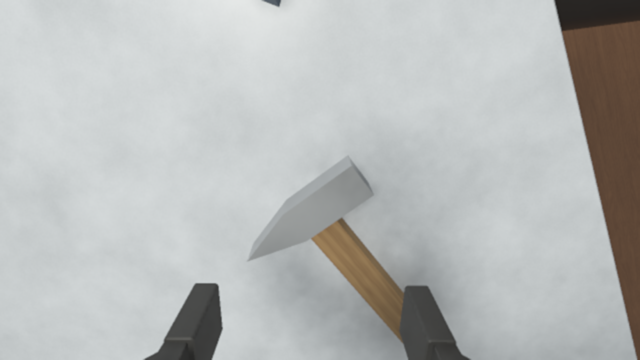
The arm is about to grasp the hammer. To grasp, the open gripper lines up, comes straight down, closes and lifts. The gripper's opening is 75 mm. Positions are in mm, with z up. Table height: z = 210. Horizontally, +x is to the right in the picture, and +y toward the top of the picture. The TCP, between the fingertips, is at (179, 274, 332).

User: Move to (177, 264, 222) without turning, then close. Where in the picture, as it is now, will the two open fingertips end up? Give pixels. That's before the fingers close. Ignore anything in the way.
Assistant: (260, 214) and (360, 215)

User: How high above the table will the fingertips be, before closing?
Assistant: 12 mm

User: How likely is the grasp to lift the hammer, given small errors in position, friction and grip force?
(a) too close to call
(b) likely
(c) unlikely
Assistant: a

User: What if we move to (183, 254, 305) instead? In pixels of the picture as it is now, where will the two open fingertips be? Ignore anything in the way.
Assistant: (248, 300) and (393, 302)

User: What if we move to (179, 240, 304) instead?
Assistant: (242, 321) and (383, 323)

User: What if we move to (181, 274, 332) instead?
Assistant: (226, 307) and (406, 309)
